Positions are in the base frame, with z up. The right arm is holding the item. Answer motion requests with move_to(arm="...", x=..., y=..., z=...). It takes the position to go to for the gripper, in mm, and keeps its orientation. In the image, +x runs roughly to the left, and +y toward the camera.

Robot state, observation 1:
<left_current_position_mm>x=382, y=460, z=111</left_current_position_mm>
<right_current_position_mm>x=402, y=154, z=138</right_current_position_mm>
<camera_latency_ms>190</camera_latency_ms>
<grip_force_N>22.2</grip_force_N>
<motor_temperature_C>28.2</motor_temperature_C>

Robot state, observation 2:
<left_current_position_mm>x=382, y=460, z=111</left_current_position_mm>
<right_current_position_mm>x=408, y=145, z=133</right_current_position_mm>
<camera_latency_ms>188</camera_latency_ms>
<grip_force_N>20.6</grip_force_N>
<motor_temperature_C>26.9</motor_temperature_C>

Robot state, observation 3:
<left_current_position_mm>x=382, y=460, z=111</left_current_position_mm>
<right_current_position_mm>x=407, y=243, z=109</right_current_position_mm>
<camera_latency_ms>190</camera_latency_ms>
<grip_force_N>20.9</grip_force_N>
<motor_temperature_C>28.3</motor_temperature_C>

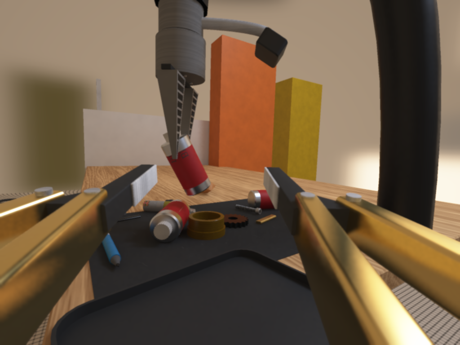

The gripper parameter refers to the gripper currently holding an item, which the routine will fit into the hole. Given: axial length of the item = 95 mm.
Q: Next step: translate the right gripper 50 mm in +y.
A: move_to(arm="right", x=407, y=293, z=109)
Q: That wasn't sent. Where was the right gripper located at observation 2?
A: x=408, y=145, z=133
